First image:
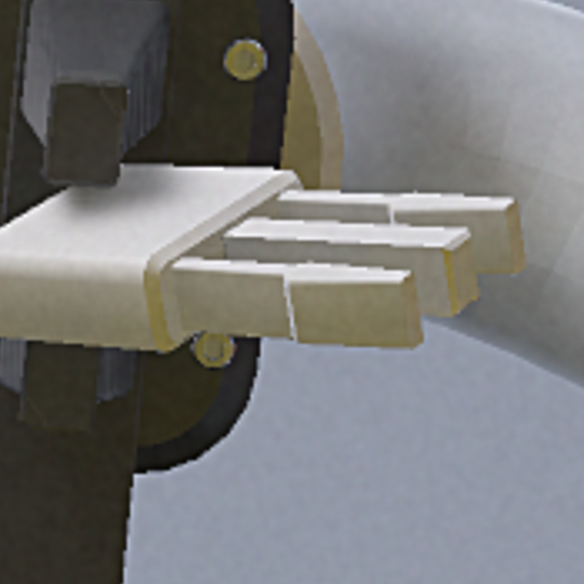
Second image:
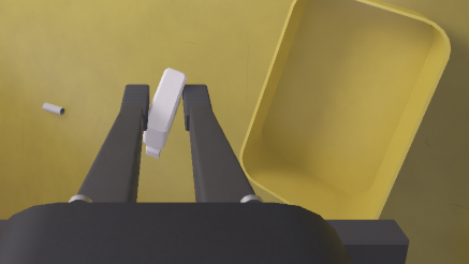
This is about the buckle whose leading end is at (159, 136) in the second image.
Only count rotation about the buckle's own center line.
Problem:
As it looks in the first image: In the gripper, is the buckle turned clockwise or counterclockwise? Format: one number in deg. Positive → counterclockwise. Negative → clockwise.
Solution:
20
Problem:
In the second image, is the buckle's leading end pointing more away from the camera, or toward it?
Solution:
Away
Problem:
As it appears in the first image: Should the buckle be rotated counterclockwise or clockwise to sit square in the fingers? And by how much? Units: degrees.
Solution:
Clockwise, 20°
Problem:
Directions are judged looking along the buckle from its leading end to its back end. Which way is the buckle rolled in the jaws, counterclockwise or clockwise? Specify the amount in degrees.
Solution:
Counterclockwise, 20°
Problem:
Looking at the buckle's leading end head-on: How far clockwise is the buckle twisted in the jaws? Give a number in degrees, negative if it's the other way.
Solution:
-20
